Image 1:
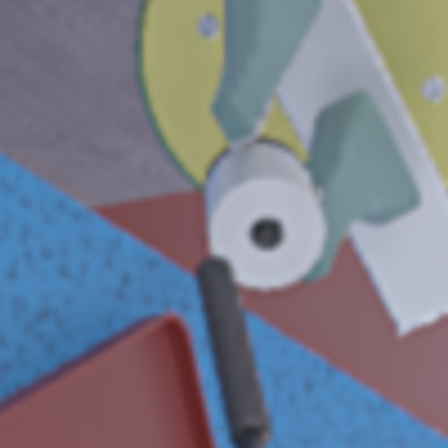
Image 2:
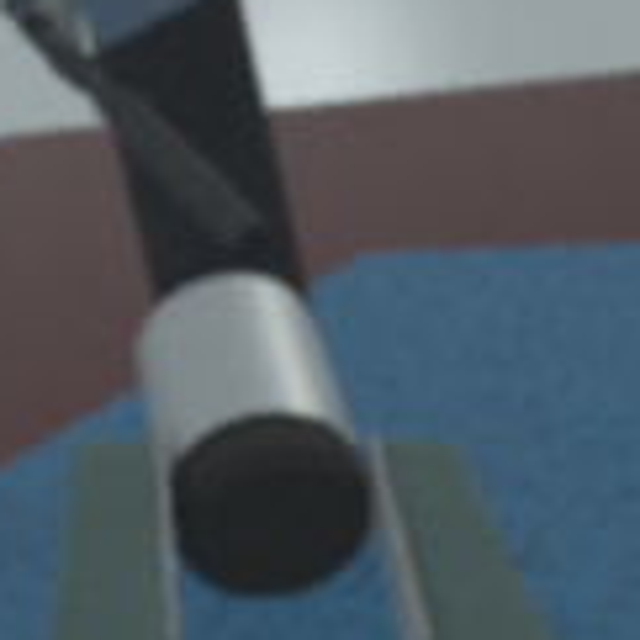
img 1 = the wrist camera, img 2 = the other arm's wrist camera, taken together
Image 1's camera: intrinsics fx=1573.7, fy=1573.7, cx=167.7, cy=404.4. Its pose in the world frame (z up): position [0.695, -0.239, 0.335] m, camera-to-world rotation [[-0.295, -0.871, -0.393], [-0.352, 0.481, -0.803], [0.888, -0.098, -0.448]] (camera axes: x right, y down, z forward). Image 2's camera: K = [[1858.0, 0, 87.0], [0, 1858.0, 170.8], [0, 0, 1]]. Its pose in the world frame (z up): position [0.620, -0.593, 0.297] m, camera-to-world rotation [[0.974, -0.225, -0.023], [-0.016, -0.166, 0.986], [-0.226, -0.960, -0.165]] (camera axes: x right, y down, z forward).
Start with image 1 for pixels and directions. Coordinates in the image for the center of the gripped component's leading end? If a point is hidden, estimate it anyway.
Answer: (213, 269)

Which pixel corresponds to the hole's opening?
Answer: (267, 233)

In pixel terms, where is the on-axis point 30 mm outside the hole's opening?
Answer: (284, 308)

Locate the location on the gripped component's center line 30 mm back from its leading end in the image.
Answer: (249, 428)

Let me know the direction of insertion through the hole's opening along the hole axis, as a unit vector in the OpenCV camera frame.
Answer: [-0.02, -0.41, 0.91]

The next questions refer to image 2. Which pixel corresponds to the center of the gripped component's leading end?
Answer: (253, 243)

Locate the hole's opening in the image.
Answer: (226, 350)

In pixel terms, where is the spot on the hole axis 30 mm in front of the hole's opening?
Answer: (179, 174)

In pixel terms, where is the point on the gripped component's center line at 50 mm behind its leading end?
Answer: (67, 56)

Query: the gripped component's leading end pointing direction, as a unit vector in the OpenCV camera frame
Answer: [0.39, 0.43, -0.81]

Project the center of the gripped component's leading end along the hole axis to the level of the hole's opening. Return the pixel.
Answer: (302, 396)

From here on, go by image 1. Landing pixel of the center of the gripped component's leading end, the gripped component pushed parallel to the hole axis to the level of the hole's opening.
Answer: (206, 210)

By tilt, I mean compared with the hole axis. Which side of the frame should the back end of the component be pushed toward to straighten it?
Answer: Left

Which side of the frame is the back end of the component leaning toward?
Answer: Right

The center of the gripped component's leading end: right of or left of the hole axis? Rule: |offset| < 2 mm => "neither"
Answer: left

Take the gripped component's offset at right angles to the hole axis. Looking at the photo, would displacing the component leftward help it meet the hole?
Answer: No

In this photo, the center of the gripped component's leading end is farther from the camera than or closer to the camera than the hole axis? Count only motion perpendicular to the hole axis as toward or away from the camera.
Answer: closer

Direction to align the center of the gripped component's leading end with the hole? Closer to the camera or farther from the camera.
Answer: farther

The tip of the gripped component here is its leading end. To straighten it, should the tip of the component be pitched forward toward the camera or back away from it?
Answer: The tip should be pitched back away from the camera.

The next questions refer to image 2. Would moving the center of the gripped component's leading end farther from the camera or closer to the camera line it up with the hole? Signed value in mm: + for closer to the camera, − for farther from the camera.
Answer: 8

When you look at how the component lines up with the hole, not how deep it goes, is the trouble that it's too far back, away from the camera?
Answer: Yes
